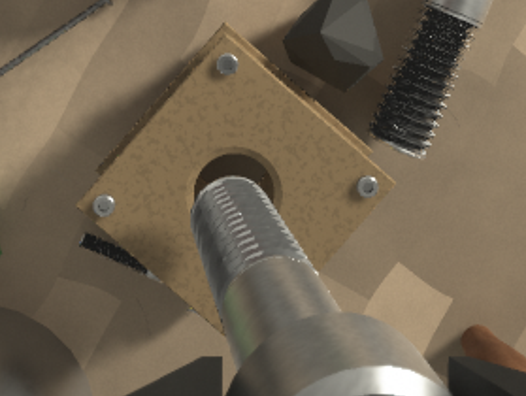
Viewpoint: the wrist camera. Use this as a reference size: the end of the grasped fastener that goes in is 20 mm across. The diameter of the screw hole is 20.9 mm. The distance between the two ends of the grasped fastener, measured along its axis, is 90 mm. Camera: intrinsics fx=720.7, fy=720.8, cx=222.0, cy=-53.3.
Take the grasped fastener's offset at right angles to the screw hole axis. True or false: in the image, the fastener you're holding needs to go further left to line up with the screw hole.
False
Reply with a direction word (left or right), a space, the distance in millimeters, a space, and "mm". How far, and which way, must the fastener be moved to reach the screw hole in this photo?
right 1.1 mm
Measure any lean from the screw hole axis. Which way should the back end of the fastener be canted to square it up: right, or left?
It should be canted left.
